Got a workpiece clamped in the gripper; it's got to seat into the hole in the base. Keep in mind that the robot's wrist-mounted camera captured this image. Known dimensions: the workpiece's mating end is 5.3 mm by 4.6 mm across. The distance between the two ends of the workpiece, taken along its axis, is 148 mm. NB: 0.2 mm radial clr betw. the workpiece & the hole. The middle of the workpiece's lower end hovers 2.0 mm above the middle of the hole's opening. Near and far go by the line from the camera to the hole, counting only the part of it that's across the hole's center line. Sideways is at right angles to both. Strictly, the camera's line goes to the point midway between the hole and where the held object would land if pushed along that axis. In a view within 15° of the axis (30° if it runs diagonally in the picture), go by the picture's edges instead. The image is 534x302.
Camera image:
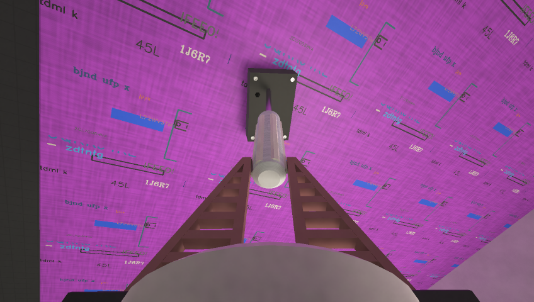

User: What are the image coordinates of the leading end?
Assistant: (268, 90)

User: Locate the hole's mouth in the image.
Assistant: (257, 94)

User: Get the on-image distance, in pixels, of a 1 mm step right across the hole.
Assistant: 1.0

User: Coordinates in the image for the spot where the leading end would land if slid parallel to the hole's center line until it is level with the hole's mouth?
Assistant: (268, 89)

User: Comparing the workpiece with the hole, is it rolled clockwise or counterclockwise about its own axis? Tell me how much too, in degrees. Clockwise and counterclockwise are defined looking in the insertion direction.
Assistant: Hard to tell from this view: probably between 20.0 deg clockwise and 29.0 deg counterclockwise. I'd look again from closer, or from another side.

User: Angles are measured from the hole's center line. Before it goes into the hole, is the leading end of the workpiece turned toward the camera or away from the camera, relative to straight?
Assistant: away

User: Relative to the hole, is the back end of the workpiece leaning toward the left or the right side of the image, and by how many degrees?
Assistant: Toward the left side, 9.2 degrees

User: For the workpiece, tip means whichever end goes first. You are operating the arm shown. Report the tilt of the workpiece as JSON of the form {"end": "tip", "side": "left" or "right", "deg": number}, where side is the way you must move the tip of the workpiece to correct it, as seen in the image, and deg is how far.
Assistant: {"end": "tip", "side": "left", "deg": 9.2}

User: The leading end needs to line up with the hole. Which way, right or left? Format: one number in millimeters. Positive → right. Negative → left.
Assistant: -12

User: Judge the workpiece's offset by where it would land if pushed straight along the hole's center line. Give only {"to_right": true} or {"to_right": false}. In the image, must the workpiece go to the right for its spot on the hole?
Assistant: {"to_right": false}
